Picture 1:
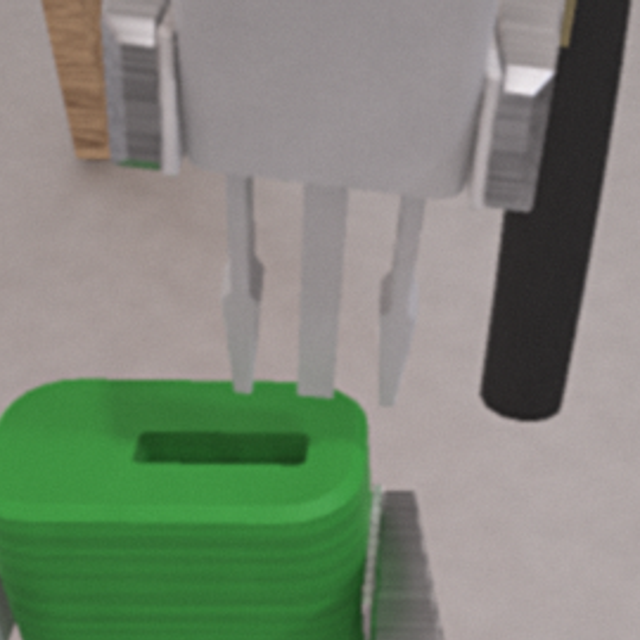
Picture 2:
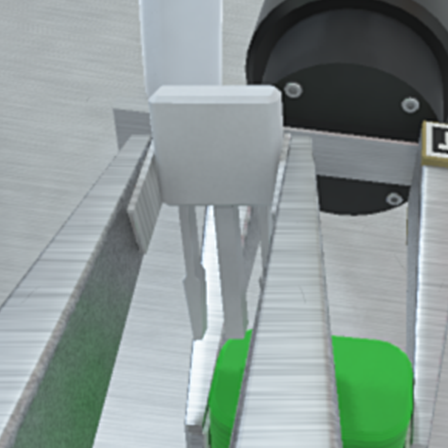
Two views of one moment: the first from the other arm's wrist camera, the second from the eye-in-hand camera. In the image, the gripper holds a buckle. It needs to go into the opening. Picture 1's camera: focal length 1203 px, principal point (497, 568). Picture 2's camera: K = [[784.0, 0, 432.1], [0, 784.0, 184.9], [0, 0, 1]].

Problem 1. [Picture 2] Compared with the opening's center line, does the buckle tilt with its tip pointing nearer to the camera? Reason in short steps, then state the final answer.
If it were straight, the buckle would be seen about 38° from end-on
It's seen about 57° from end-on
Its tail end leans 57 - 38 = 19° further from the camera, so its tip points nearer to the camera
Final answer: Yes
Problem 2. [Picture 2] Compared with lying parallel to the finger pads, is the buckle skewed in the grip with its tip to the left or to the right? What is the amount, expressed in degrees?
Right, 1°
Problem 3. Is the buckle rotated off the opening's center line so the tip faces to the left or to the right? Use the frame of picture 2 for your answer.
Right
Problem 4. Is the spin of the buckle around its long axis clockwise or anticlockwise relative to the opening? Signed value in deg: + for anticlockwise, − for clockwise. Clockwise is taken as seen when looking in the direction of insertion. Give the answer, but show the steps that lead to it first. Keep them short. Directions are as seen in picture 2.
Across its tip, its midline runs from (196, 333) to (278, 332)
Matched to the opening, that would run from (196, 333) to (278, 333)
So it's rolled about 1° anticlockwise
Final answer: 1
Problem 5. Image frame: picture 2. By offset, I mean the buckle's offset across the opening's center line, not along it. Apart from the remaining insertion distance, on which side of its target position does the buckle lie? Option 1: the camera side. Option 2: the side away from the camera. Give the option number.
2
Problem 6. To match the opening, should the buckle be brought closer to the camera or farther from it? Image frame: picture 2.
Closer
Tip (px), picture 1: (316, 378)
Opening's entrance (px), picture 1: (222, 447)
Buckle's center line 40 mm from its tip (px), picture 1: (336, 24)
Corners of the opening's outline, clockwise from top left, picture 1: (140, 430), (310, 433), (305, 465), (130, 463)
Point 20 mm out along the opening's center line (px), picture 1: (195, 274)
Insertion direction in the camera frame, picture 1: [-0.03, 0.73, 0.68]
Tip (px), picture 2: (237, 333)
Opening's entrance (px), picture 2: (290, 369)
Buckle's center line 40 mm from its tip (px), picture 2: (219, 136)
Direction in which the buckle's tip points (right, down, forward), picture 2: [-0.02, 0.92, 0.39]
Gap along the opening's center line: 9.2 mm
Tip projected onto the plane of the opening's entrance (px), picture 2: (237, 361)
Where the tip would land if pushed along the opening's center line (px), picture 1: (323, 453)
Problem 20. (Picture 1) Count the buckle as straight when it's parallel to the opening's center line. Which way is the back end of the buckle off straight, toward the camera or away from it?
Toward the camera, by 19°.
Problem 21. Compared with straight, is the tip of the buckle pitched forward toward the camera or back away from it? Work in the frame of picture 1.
The tip is pitched back away from the camera.
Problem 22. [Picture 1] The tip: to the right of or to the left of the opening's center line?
Right
